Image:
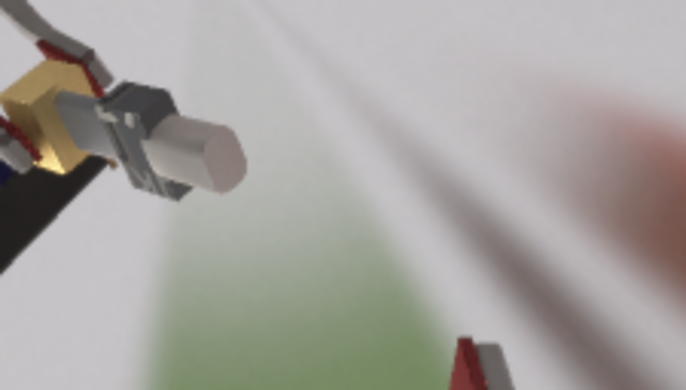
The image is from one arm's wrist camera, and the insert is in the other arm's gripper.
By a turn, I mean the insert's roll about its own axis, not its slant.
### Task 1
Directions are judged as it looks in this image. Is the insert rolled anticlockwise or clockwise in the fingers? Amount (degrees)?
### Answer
clockwise, 13°

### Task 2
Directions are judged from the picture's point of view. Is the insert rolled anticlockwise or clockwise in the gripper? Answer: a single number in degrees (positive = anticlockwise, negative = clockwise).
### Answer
-13

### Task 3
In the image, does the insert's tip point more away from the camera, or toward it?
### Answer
toward
